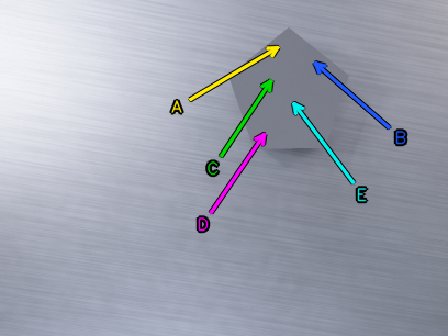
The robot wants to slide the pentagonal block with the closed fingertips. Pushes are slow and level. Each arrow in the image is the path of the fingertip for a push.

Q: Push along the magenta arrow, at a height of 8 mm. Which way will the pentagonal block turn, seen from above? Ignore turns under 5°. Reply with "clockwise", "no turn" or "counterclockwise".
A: no turn
